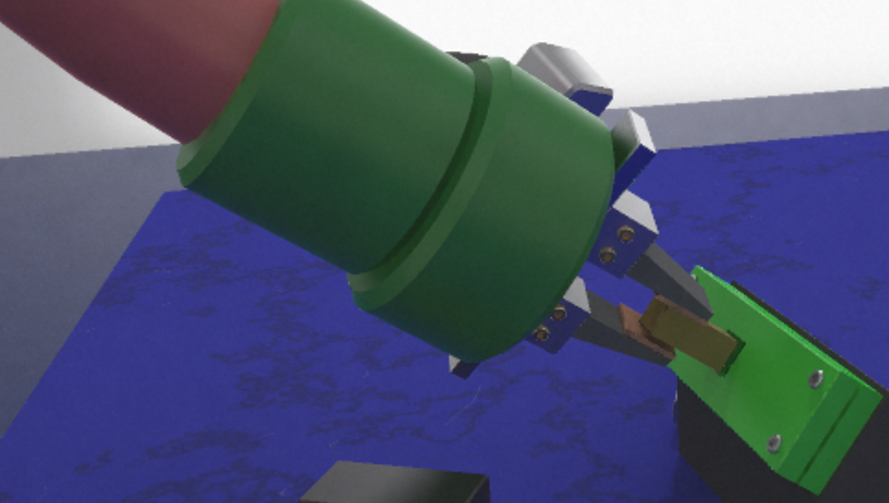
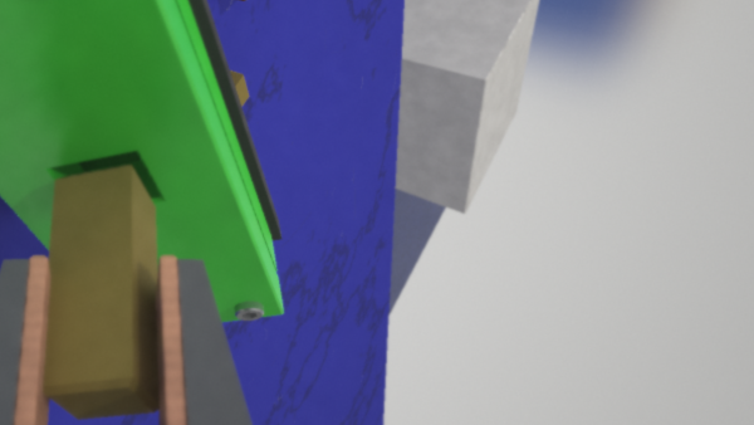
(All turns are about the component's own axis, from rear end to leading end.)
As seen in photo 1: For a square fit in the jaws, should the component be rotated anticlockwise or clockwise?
Clockwise
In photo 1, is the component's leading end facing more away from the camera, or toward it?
Away
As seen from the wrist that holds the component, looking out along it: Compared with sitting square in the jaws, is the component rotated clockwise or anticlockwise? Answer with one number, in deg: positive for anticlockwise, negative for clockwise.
18.9
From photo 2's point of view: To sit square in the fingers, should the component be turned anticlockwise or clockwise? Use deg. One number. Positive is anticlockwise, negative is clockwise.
-18.9
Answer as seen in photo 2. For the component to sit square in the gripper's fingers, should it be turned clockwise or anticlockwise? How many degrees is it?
18.9° clockwise
